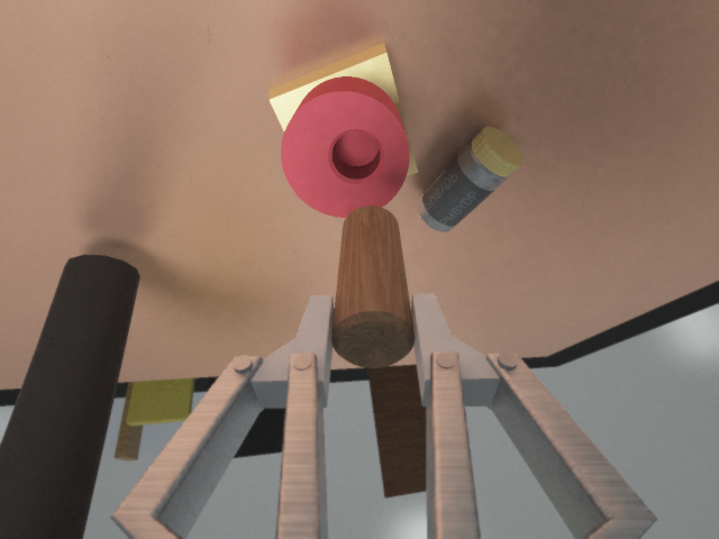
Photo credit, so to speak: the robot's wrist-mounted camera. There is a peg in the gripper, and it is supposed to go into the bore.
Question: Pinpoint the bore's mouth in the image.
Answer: (356, 157)
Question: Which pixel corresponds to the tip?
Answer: (370, 228)
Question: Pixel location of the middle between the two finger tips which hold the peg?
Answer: (372, 308)
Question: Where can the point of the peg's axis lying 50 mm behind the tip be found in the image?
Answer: (372, 306)
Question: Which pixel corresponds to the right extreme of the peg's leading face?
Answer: (394, 229)
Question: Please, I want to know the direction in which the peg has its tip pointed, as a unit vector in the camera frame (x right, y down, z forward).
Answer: [0.01, -0.61, 0.79]
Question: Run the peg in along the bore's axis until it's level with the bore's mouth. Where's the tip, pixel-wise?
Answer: (369, 177)
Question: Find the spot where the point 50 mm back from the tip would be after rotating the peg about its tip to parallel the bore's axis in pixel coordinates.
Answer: (372, 306)
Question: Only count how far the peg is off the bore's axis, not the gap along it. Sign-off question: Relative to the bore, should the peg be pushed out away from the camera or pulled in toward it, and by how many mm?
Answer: In toward the camera, 11.5 mm
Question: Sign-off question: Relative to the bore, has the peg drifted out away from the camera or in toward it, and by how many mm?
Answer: Out away from the camera, 11.5 mm
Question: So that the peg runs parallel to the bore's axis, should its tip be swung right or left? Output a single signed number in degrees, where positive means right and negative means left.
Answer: 0
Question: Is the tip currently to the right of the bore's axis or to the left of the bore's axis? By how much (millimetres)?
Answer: right, 7.6 mm
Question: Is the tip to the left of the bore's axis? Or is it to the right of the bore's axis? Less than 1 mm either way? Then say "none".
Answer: right
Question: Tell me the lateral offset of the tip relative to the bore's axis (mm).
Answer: 13.8 mm
